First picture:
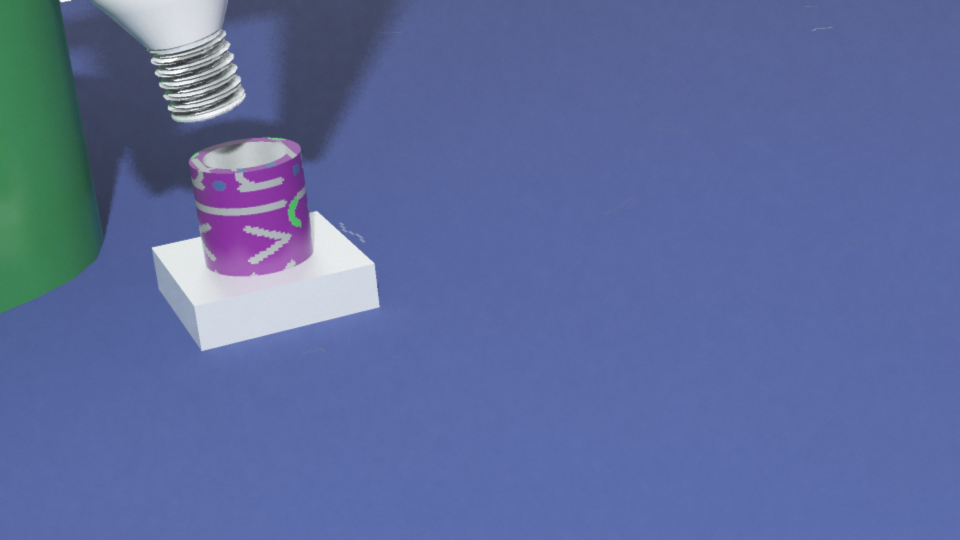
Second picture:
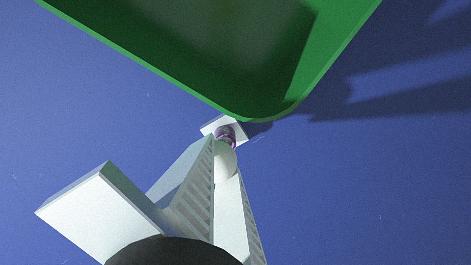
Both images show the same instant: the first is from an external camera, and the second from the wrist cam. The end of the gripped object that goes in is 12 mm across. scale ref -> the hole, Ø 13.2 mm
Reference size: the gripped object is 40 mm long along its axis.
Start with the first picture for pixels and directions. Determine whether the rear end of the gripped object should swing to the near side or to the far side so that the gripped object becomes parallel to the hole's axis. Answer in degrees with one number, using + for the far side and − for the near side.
2

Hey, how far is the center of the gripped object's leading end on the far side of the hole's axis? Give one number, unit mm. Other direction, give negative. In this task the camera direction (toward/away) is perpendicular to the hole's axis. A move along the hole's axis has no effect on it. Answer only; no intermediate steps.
-1.4

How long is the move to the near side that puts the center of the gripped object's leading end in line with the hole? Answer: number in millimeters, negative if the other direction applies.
-1.4

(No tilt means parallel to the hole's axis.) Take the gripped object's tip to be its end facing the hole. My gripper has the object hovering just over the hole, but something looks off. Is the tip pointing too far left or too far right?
Too far right.

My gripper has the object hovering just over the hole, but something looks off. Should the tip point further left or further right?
Further left.

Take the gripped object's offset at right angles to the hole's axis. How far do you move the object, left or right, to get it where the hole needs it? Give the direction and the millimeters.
4.3 mm right

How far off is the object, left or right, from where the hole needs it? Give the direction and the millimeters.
4.3 mm left

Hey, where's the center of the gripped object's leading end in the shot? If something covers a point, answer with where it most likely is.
(209, 108)

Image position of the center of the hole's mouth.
(245, 155)

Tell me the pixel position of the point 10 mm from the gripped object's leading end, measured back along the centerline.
(188, 46)

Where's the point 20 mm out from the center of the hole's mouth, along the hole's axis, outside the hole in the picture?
(226, 28)

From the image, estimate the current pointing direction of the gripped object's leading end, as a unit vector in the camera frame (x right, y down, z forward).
[0.24, 0.87, 0.43]

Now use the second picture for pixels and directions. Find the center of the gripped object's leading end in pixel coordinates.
(220, 146)

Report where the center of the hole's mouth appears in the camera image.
(224, 145)

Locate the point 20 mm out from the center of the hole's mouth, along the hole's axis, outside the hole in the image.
(224, 159)

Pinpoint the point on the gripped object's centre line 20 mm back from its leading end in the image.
(217, 157)

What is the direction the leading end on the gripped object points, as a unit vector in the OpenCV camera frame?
[0.05, -0.29, 0.96]

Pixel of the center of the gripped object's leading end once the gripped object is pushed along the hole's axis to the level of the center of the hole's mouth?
(220, 140)

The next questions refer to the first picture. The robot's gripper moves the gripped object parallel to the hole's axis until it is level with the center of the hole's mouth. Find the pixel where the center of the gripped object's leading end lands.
(217, 161)
